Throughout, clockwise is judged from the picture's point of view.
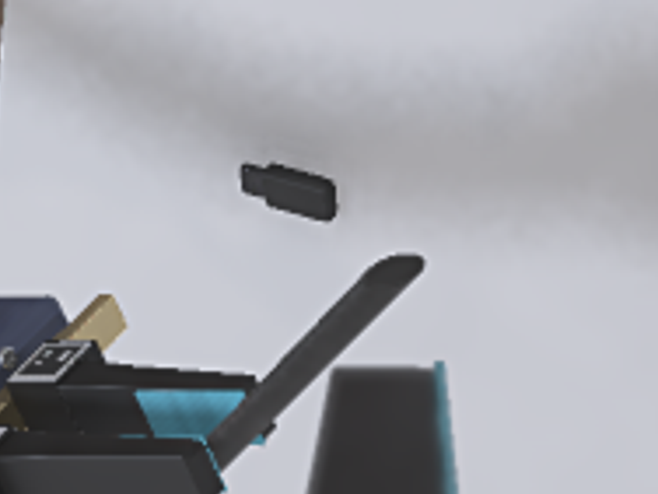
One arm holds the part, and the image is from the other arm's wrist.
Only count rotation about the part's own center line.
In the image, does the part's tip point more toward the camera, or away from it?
Toward
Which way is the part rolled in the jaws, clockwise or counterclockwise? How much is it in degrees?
Clockwise, 20°
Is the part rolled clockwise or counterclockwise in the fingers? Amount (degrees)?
Clockwise, 20°
